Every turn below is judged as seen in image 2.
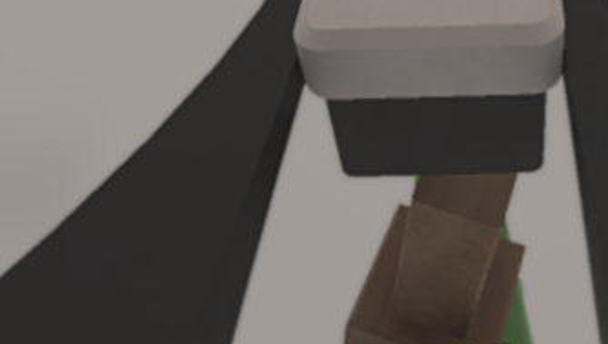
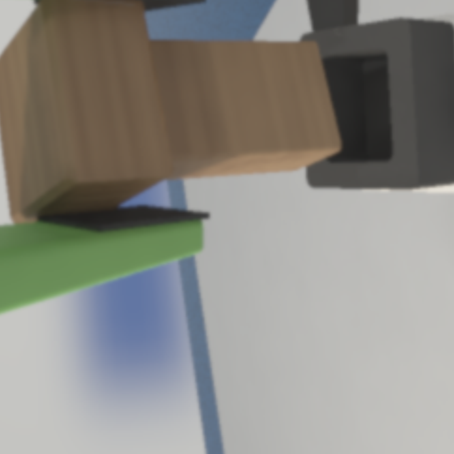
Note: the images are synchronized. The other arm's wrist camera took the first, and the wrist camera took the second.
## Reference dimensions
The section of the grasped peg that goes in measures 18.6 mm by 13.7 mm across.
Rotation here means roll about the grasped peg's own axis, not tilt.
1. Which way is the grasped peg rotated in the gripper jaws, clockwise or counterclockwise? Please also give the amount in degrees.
18 degrees counterclockwise

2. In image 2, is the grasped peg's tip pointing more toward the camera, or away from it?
away

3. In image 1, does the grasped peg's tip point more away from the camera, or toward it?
toward
